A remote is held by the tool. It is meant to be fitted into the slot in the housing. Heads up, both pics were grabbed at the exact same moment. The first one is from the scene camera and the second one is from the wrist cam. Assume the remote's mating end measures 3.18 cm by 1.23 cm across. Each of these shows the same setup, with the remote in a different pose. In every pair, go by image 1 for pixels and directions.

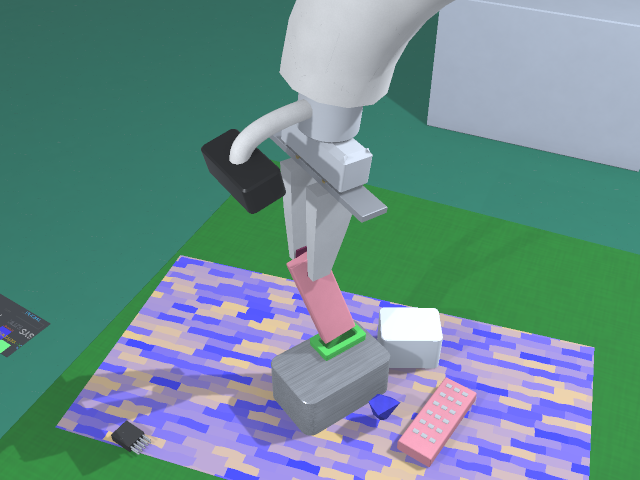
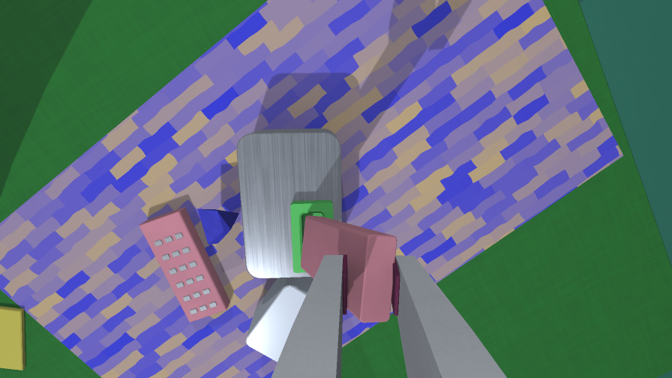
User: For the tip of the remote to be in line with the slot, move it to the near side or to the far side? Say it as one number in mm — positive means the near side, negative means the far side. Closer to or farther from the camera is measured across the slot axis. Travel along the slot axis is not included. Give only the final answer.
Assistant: 0.0
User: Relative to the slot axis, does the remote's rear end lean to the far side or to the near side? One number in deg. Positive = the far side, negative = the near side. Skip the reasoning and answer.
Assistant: +7

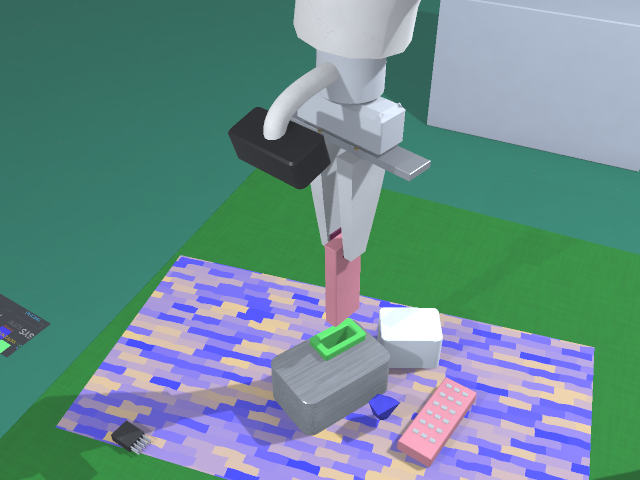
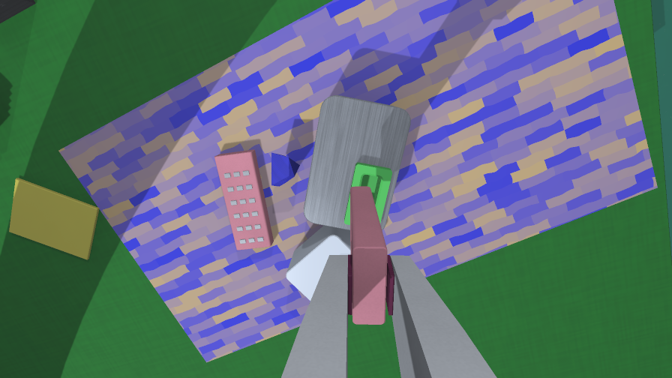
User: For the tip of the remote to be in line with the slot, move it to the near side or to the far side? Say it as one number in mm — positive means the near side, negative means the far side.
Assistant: -5.8
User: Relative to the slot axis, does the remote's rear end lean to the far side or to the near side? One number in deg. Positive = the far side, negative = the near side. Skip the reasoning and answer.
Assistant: -1
